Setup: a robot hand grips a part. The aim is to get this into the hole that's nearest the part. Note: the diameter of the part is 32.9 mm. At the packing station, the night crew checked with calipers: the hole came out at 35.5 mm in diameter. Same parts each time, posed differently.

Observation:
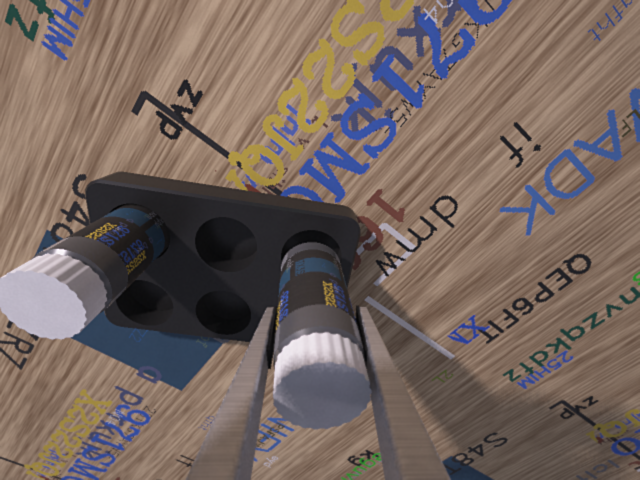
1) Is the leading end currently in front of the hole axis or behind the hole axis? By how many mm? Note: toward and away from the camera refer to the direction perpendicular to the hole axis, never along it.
Behind, 1.0 mm
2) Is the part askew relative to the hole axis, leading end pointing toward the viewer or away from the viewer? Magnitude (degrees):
0°
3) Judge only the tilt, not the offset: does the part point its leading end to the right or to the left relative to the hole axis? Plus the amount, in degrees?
Left, 3°
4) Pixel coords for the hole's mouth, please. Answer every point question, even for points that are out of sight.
(311, 257)
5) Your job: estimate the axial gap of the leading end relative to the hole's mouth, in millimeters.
8.9 mm

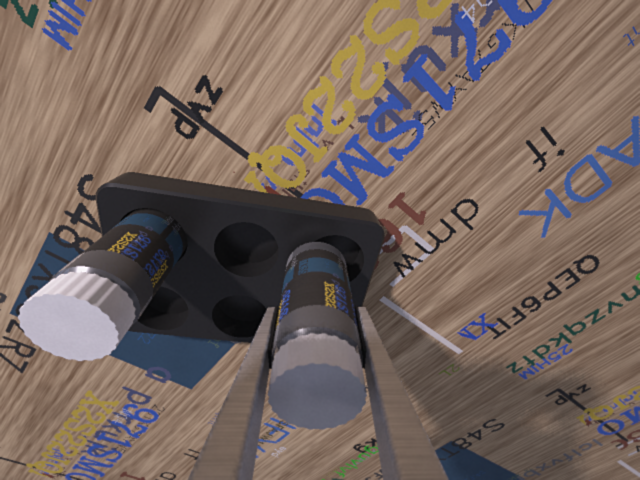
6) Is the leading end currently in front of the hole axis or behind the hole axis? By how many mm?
In front, 1.7 mm
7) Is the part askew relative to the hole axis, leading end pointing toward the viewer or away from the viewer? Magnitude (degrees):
Away, 3°
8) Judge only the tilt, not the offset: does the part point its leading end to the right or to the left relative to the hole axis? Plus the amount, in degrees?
Right, 2°
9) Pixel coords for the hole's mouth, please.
(333, 262)
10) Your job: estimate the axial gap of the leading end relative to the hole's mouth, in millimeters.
4.7 mm

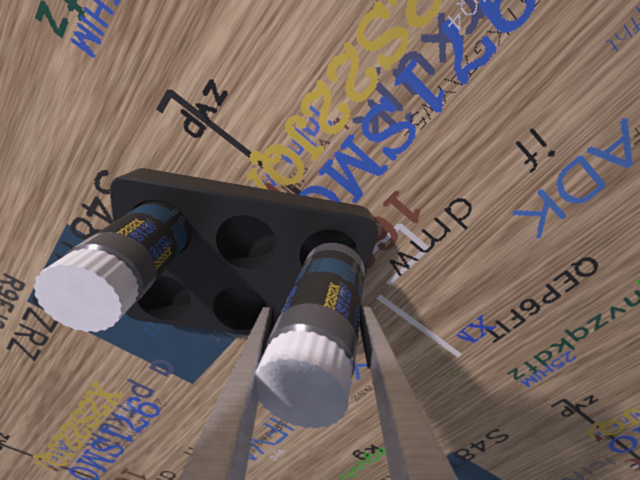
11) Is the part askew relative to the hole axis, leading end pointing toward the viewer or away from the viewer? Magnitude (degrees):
Away, 2°
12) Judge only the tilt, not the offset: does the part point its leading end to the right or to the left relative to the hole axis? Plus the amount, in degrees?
Right, 12°
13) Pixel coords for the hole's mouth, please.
(328, 256)
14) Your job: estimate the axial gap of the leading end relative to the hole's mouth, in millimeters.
13.6 mm

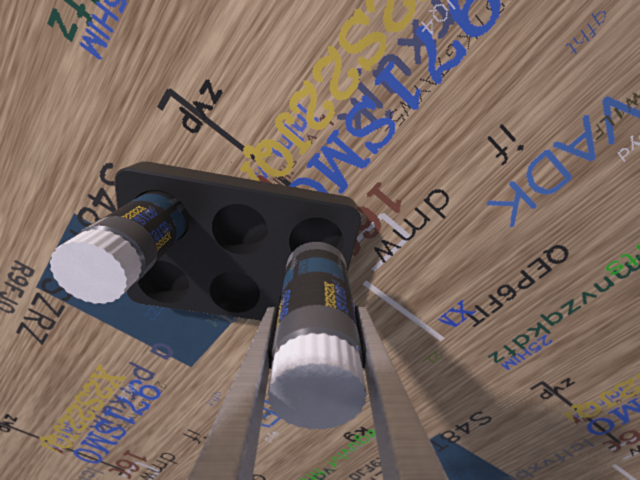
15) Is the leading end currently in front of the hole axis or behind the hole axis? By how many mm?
0.0 mm
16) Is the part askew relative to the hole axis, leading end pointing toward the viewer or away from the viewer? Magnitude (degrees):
0°
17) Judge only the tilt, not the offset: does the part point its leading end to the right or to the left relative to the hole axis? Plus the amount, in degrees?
0°
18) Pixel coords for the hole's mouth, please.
(316, 242)
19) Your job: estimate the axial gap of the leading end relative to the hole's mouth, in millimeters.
29.5 mm

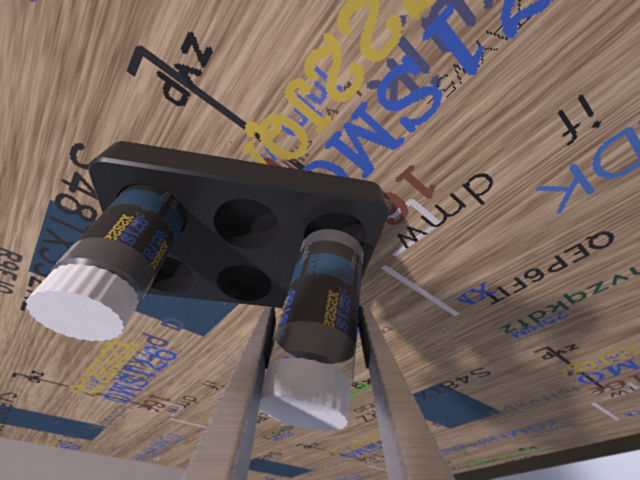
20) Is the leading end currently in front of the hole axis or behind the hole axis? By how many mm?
In front, 1.1 mm
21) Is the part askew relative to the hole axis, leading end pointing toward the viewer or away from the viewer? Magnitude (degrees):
Toward, 1°
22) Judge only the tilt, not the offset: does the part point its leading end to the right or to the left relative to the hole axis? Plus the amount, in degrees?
Right, 10°
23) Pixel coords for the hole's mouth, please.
(334, 237)
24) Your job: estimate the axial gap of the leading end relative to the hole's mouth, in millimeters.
11.2 mm

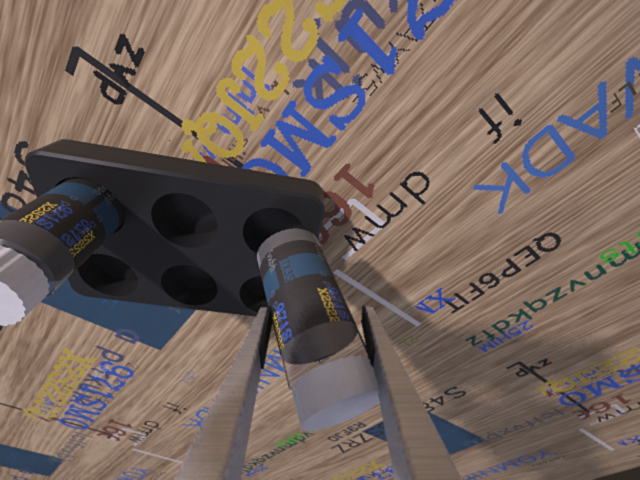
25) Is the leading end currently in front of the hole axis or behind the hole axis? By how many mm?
In front, 2.2 mm
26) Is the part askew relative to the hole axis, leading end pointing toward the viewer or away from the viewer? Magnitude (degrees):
Toward, 7°
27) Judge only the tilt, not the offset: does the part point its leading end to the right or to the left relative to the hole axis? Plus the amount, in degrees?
Left, 20°
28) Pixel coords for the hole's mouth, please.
(274, 235)
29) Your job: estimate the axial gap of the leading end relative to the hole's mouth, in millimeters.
14.3 mm

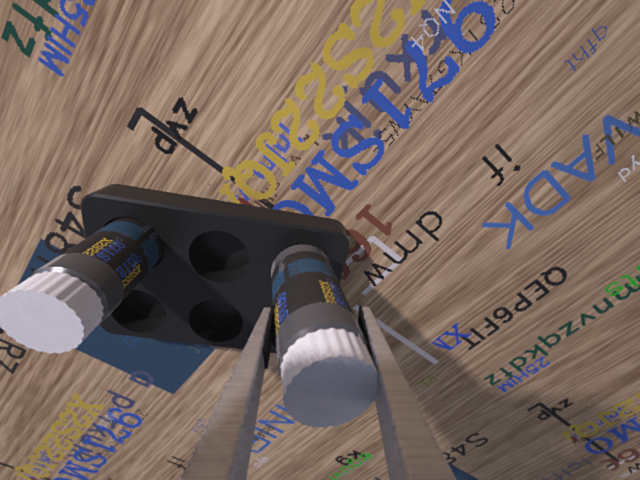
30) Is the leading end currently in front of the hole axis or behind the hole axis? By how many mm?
In front, 7.8 mm
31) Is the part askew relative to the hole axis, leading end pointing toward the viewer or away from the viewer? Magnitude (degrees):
Away, 3°
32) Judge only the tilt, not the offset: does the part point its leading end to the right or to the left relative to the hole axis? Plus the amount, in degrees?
Left, 9°
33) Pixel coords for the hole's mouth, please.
(301, 269)
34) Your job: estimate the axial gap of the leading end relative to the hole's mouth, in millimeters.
12.2 mm

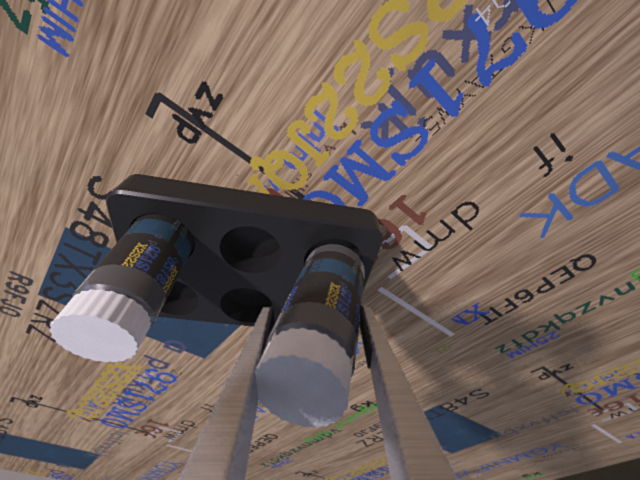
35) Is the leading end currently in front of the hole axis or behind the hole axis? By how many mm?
In front, 5.5 mm
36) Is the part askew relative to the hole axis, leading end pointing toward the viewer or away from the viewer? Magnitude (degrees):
Away, 14°
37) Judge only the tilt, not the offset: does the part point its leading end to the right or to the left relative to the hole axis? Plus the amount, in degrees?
Right, 11°
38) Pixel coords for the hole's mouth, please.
(333, 262)
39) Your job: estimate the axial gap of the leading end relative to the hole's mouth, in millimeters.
12.5 mm
